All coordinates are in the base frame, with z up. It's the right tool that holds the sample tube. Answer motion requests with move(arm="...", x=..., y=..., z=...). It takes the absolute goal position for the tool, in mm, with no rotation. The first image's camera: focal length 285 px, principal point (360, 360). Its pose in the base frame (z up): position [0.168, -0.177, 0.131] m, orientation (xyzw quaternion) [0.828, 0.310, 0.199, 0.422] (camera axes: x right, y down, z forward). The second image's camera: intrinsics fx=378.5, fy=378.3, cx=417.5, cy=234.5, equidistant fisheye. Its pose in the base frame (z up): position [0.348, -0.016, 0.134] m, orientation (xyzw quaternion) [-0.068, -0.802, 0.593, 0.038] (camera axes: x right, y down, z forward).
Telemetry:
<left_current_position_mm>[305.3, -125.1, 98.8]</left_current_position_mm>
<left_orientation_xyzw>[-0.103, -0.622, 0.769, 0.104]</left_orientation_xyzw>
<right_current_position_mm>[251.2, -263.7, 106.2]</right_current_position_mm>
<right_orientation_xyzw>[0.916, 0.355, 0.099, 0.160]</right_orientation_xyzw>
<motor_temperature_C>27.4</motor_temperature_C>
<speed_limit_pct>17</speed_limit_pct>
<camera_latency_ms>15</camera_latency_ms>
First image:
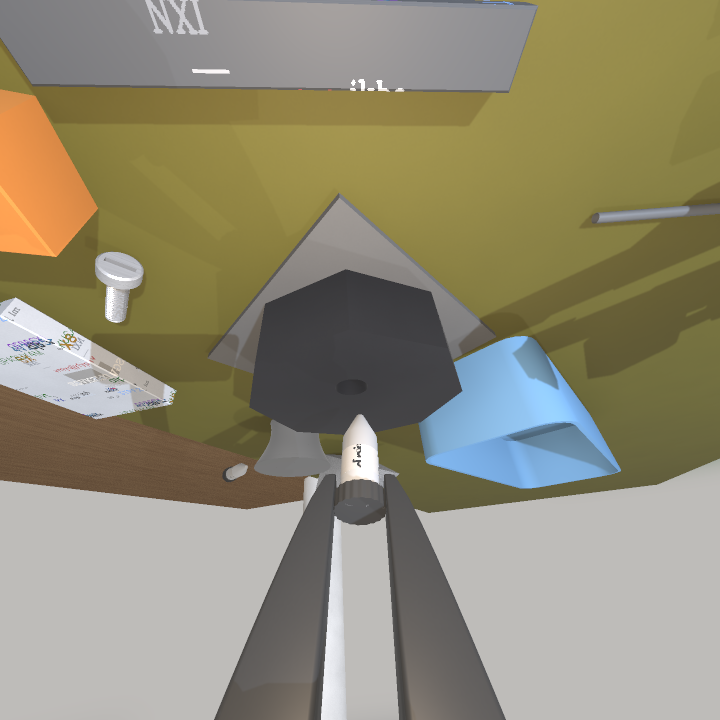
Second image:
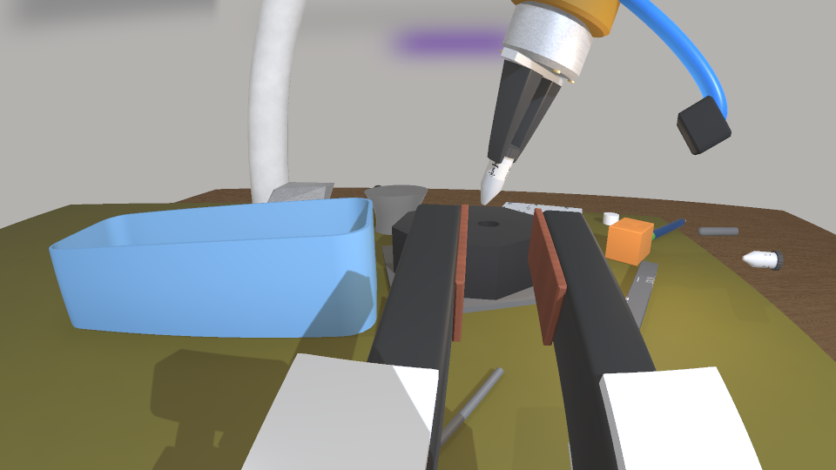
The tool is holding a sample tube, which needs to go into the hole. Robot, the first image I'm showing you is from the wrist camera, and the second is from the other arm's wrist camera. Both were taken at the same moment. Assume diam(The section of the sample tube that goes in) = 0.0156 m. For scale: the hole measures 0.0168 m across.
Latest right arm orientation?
[0.916, 0.355, 0.099, 0.160]
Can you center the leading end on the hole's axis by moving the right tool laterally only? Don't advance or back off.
move(arm="right", x=246.7, y=-263.7, z=106.2)
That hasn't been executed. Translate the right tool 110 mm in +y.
move(arm="right", x=251.2, y=-153.7, z=106.2)
